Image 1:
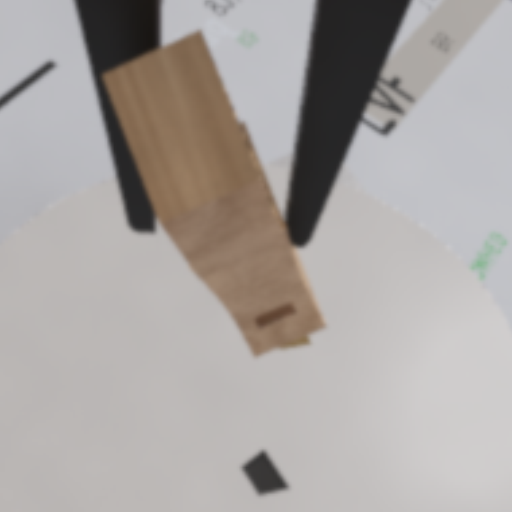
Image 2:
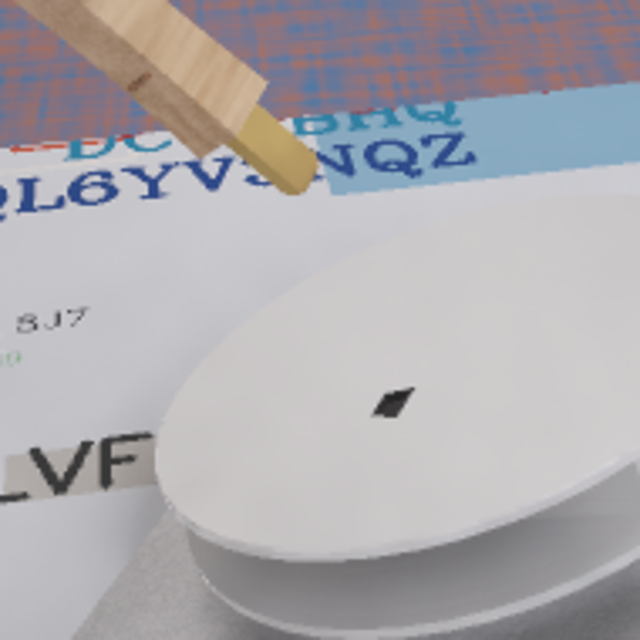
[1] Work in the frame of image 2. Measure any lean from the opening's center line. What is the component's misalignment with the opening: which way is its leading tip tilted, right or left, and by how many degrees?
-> Right, 26 degrees
